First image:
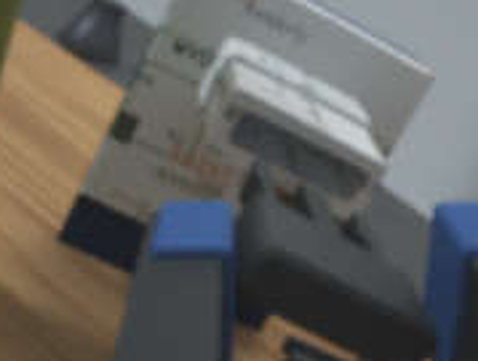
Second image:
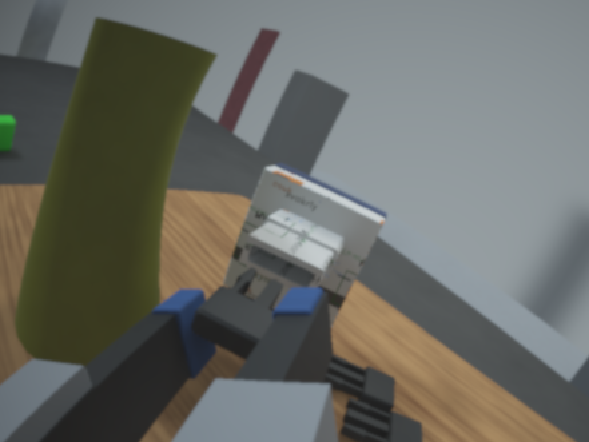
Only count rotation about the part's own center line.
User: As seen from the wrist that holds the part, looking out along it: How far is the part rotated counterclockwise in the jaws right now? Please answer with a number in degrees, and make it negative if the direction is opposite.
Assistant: -31
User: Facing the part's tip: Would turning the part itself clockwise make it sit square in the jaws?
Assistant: Yes
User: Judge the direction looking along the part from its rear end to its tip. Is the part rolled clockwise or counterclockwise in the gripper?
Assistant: Clockwise
